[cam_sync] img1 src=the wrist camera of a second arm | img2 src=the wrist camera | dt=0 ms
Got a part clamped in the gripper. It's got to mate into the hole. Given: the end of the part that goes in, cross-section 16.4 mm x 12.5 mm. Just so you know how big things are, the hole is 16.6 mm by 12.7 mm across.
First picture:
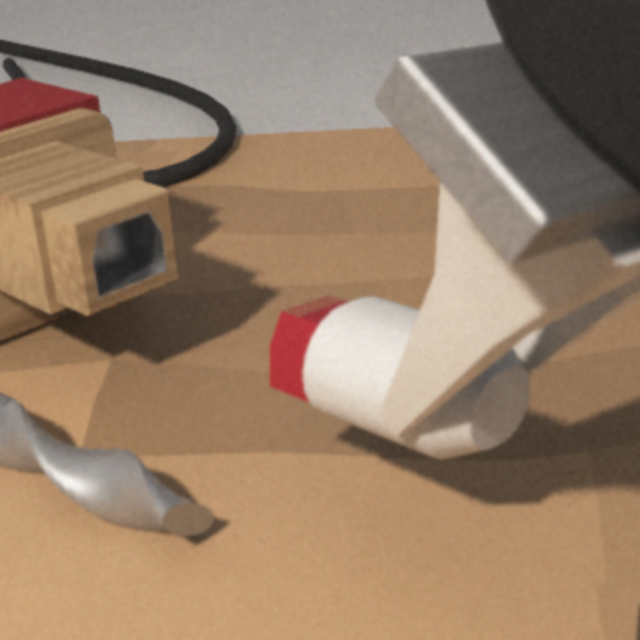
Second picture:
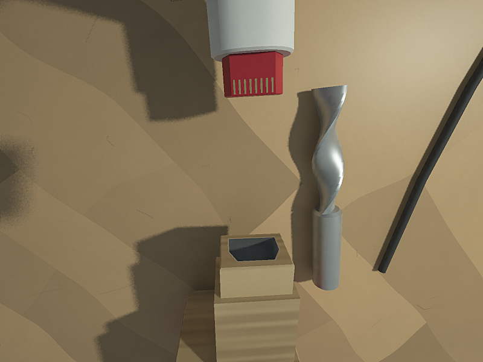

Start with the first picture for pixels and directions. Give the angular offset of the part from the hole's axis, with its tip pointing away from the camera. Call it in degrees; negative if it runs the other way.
-2.6

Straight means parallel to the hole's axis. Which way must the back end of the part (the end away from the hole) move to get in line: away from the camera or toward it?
Toward it

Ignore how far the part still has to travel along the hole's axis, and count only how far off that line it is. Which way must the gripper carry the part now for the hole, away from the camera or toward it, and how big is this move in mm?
Toward the camera, 2.5 mm.

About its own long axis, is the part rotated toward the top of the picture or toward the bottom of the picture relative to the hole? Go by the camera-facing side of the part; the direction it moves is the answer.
up

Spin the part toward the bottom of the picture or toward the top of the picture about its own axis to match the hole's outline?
down

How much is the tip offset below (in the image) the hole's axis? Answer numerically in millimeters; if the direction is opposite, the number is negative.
2.8

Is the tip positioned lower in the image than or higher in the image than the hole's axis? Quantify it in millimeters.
lower, 2.8 mm

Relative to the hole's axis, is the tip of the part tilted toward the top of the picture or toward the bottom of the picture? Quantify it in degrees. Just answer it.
down, 1.9°
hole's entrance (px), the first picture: (128, 252)
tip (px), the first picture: (303, 338)
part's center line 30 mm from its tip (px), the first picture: (447, 389)
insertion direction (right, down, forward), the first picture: [-0.63, -0.37, 0.68]
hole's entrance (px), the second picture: (253, 248)
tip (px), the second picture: (253, 95)
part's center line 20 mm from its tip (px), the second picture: (250, 13)
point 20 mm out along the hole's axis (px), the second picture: (254, 193)
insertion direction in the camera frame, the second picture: [0.00, 0.95, 0.32]
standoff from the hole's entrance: 48.3 mm
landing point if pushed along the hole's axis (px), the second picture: (251, 242)
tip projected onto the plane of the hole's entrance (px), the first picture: (133, 270)
